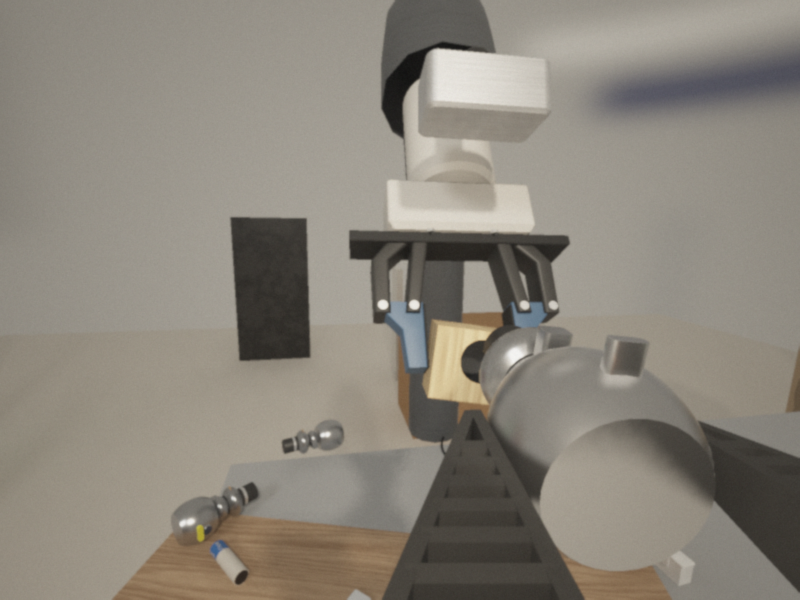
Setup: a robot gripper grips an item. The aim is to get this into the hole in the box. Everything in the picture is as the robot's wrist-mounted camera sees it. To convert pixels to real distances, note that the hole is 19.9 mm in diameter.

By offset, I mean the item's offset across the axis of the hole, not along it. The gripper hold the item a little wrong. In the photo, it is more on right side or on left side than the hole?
Right side
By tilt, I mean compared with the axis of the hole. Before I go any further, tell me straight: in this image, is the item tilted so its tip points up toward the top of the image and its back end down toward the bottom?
Yes
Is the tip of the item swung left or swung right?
It's swung right.
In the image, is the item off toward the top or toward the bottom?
Top
